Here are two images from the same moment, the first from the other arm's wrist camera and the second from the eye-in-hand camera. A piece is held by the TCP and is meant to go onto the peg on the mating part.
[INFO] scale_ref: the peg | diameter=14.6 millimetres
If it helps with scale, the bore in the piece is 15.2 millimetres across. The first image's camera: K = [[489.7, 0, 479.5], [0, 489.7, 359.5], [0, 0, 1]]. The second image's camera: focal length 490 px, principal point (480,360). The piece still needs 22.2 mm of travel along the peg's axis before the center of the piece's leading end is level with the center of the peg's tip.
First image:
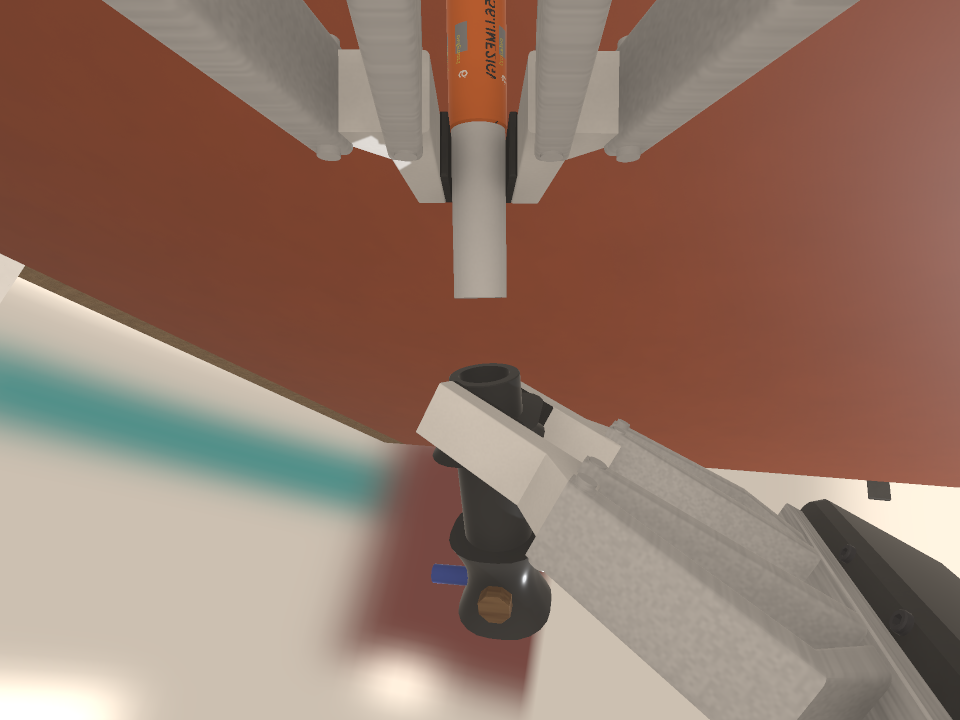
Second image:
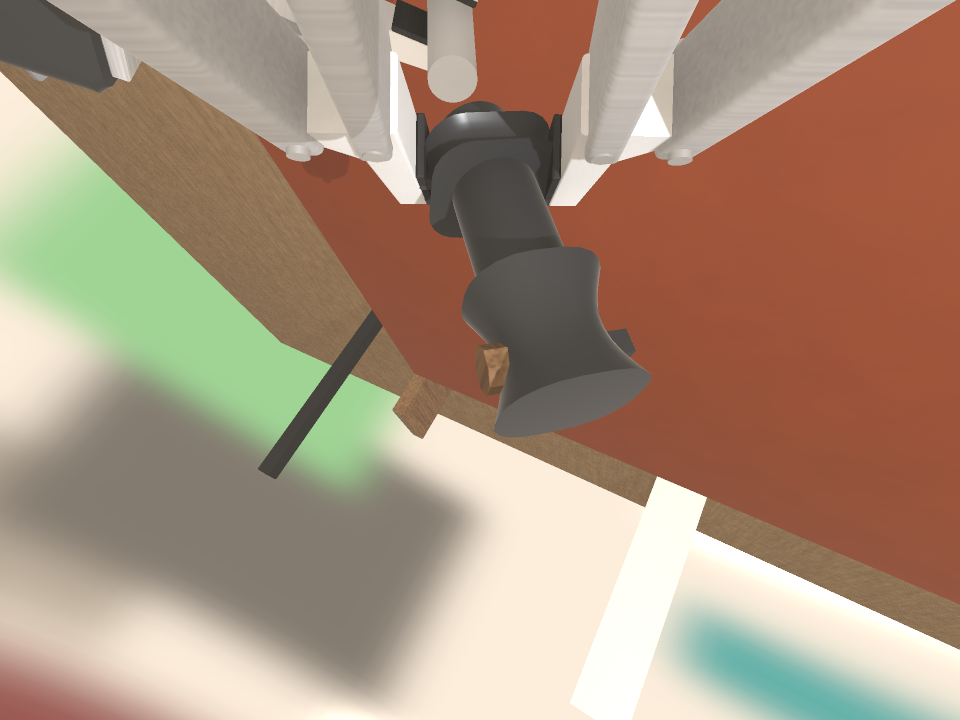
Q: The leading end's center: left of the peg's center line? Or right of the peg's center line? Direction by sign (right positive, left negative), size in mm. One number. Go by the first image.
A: 0.8
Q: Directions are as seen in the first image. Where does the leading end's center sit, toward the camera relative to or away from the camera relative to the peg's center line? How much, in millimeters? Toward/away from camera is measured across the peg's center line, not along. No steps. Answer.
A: 5.2 mm away
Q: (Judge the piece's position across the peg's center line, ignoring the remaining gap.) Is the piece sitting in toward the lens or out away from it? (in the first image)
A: out
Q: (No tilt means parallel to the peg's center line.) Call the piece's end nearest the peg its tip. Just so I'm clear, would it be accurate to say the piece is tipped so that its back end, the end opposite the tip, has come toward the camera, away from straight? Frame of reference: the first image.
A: No
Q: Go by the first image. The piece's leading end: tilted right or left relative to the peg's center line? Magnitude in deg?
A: 4.3° left
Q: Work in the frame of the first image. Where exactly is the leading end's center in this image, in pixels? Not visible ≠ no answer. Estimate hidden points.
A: (484,373)
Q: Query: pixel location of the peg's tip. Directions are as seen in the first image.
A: (480,297)
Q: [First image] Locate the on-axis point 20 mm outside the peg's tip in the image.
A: (481,368)
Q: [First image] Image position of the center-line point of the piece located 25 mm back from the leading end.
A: (491,450)
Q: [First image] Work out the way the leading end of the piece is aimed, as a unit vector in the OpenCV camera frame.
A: [-0.09, -0.95, -0.29]
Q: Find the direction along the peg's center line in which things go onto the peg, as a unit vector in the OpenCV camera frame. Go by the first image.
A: [-0.02, -0.99, -0.11]
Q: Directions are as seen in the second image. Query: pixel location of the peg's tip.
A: (452,79)
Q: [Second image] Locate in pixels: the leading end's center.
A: (473,135)
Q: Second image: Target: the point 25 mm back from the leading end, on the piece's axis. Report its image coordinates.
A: (497,201)
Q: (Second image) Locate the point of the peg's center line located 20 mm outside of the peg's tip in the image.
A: (454,126)
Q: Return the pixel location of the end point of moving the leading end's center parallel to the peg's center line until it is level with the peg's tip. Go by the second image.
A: (470,83)
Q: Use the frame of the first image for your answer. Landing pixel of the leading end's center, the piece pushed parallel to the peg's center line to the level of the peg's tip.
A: (483,298)
